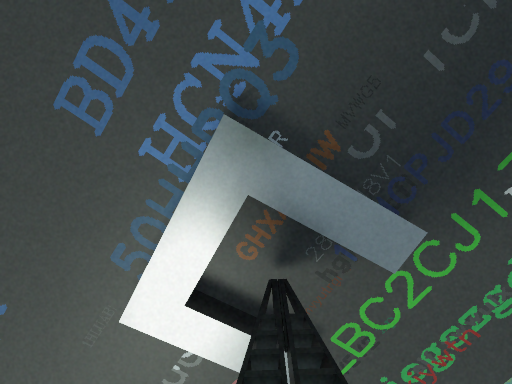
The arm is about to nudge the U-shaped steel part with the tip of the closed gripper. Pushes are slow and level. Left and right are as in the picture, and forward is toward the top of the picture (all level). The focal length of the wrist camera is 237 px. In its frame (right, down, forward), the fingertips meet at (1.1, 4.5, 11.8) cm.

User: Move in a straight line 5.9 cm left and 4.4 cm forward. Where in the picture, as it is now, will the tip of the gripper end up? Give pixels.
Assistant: (148, 197)

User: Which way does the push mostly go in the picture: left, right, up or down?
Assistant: left

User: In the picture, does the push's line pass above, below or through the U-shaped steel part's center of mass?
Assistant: Through it

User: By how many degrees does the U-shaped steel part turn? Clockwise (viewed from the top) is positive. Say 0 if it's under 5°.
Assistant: 0
